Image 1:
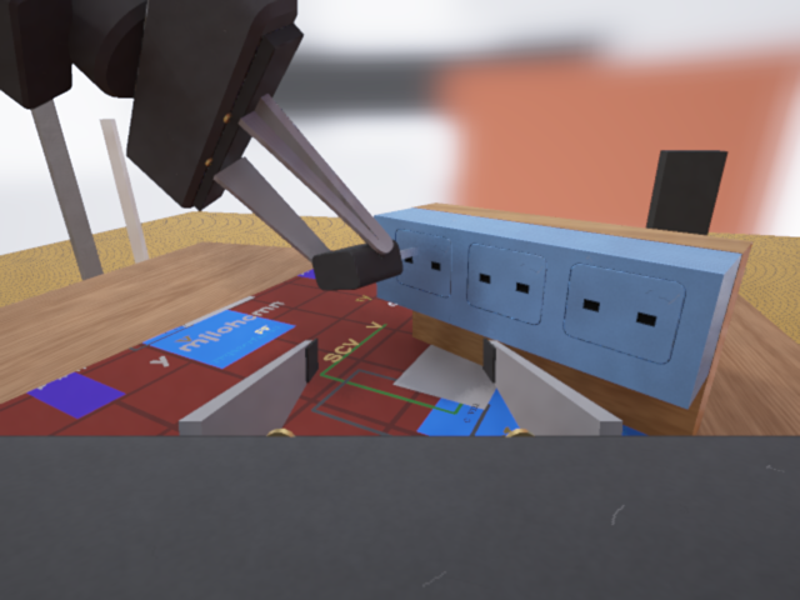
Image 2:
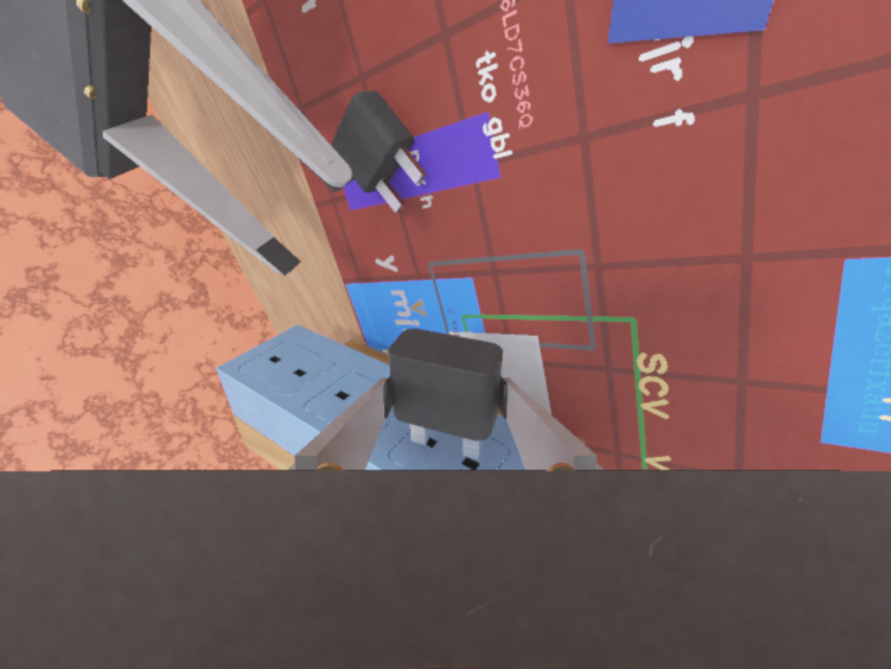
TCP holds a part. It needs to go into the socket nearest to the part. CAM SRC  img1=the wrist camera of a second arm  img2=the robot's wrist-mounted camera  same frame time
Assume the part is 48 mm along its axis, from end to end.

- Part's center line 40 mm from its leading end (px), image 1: (346, 268)

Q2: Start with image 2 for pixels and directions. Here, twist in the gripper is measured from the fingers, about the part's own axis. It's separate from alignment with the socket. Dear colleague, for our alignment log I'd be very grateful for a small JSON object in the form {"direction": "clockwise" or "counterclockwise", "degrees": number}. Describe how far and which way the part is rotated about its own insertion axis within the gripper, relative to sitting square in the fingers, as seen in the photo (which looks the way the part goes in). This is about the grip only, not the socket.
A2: {"direction": "clockwise", "degrees": 19}

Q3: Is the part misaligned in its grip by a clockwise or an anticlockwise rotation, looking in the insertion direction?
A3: Clockwise

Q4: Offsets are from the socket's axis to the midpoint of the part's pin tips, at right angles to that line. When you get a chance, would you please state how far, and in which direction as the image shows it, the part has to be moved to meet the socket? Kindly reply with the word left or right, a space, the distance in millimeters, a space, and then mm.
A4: right 1.6 mm

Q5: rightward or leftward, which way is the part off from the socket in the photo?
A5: leftward
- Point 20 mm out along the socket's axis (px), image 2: (449, 419)

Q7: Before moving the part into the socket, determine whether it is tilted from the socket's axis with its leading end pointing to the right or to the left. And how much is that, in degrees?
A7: 0°

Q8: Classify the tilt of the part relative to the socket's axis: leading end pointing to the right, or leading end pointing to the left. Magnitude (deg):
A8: 0°
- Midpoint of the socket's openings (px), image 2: (449, 452)
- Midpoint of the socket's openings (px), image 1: (421, 262)
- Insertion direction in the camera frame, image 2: [0.00, 0.84, 0.54]
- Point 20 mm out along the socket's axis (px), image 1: (398, 270)

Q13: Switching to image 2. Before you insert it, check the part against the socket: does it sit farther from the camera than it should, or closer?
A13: Closer

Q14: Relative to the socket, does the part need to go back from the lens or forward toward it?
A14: Back from the lens, 8.9 mm.
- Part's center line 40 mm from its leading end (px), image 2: (445, 368)

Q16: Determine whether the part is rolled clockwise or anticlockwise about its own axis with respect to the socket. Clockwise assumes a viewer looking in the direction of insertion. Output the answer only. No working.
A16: Anticlockwise

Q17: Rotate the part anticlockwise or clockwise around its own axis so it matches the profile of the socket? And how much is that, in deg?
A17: Clockwise, 15°
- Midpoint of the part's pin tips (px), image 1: (401, 252)
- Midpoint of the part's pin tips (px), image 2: (445, 447)
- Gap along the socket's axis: 13.3 mm
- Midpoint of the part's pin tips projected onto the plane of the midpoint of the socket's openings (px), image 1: (417, 248)
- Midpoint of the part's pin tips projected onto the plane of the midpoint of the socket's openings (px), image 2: (445, 469)

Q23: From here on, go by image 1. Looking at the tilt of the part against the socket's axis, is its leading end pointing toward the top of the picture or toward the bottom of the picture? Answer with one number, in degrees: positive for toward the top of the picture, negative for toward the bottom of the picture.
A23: 0
